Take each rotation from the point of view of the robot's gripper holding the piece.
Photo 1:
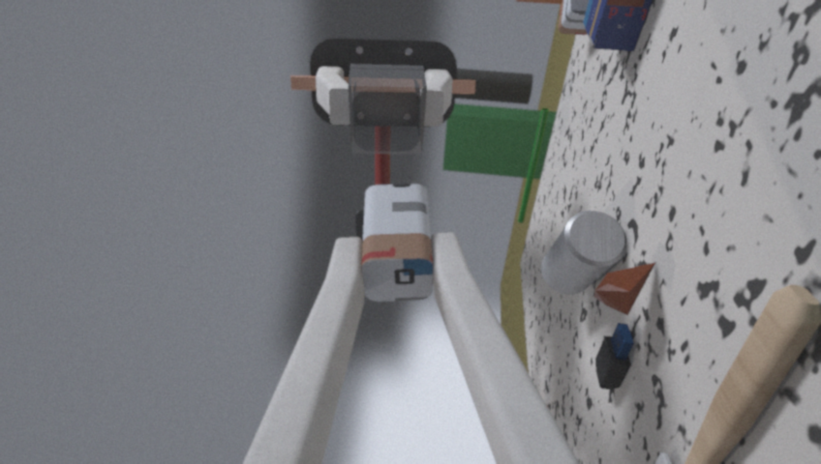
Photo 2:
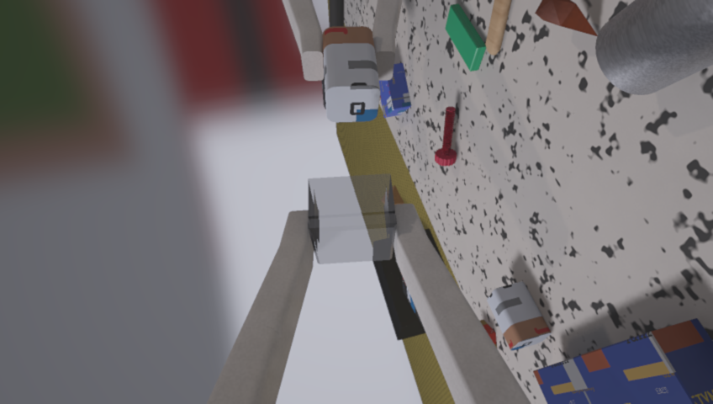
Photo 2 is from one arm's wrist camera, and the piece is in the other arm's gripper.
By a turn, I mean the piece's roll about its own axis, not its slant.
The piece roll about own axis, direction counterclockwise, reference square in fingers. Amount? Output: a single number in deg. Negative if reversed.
0
